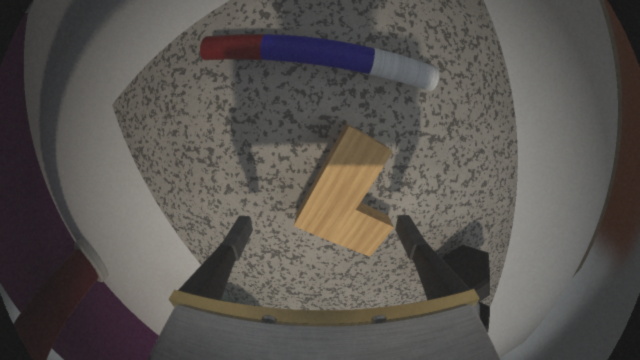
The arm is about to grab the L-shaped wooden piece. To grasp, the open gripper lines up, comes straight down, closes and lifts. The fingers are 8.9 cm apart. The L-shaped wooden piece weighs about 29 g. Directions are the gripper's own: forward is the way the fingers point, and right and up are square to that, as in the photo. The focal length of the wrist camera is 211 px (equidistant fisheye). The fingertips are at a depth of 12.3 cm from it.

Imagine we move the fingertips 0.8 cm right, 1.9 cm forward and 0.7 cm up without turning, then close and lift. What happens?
It's held firmly, and lifts cleanly.
